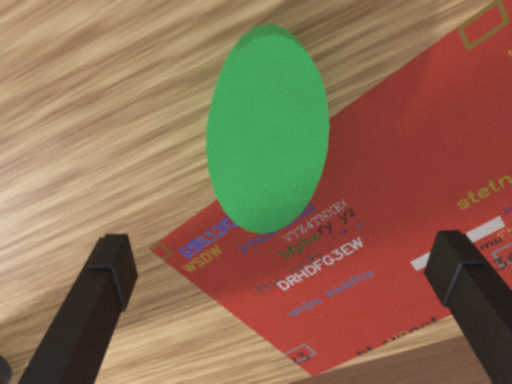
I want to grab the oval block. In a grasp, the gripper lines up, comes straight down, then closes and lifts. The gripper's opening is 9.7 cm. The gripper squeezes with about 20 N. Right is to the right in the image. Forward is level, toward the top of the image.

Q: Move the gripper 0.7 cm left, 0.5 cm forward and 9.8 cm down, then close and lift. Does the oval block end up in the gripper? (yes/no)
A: yes
